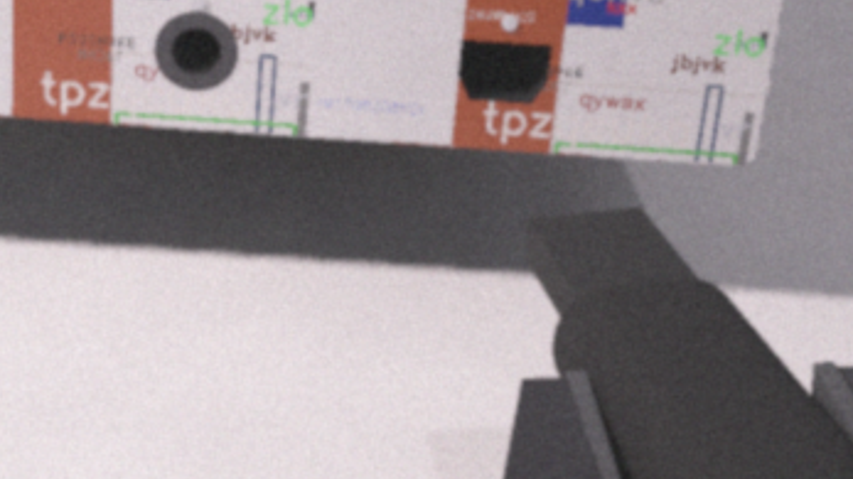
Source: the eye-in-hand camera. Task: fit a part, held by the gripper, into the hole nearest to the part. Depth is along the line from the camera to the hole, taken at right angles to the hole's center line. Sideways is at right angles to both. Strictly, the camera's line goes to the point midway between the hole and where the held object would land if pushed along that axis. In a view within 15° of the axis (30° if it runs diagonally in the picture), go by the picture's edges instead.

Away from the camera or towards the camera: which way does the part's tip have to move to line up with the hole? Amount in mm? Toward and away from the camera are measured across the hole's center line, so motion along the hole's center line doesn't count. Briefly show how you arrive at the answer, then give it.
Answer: Tip at [583, 248], hole at [503, 72]
Gap along the axis ≈ 47.4 mm
Pushed straight in, it lands at [524, 89]
Its miss has a component of 23.0 px away from the camera
Scale that way ≈ 6.68 px/mm
Offset = 23.0 / 6.68 = 3.4 mm
Answer: 3.4 mm towards
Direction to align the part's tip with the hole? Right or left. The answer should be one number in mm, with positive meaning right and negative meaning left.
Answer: -2.0
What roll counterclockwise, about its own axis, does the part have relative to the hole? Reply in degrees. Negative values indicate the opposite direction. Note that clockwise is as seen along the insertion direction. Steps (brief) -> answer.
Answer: Across its tip, its midline runs from [526, 254] to [638, 242]
Matched to the hole, that would run from [527, 248] to [638, 248]
So it's rolled about 7° counterclockwise
Answer: 7
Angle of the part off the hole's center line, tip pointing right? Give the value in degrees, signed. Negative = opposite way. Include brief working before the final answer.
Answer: Tip at [583, 248]
30 mm back along its center line: [691, 406]
If it were straight, that would be at [642, 409]
The difference has a component of 48.1 px right
At about 11.54 px/mm, that's 48.1 / 11.54 = 4.2 mm
Its back end leans asin(4.2 / 30) = 8° that way, so its tip points left
Answer: -8
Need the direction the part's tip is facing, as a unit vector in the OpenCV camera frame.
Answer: [-0.13, -0.29, 0.95]
